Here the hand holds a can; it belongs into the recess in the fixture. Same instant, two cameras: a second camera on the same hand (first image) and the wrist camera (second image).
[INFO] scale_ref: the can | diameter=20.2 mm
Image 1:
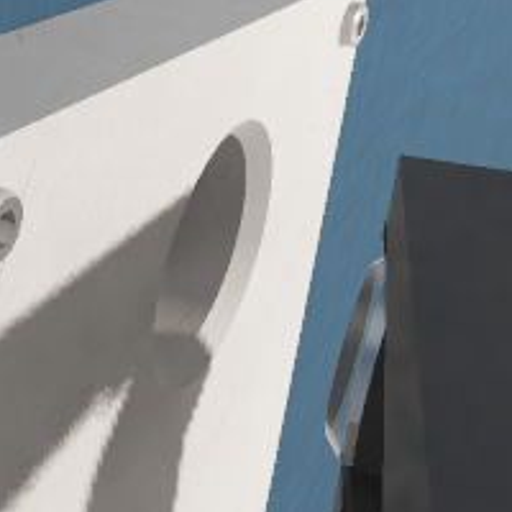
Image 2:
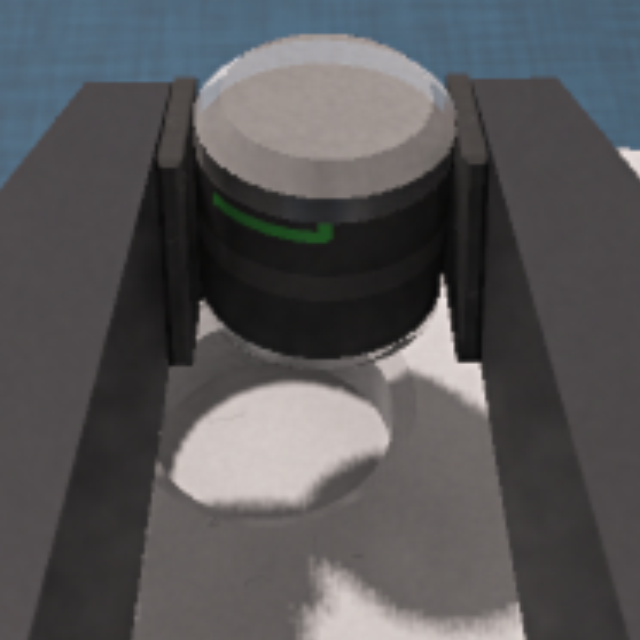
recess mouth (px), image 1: (216, 255)
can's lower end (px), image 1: (351, 347)
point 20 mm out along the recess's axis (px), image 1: (417, 320)
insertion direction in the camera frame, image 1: [-0.92, -0.24, 0.31]
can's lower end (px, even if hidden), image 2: (319, 300)
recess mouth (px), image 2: (270, 399)
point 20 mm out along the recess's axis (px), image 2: (262, 254)
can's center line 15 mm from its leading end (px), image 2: (324, 163)
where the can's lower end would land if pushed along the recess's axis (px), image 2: (321, 401)
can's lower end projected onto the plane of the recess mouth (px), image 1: (209, 299)
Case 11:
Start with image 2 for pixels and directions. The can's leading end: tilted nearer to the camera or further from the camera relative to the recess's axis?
nearer
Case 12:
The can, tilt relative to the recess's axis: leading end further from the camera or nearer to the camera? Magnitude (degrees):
6 degrees nearer
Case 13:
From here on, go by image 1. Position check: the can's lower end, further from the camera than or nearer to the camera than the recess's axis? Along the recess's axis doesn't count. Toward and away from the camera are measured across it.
further
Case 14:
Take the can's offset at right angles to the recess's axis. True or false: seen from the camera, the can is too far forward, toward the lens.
False
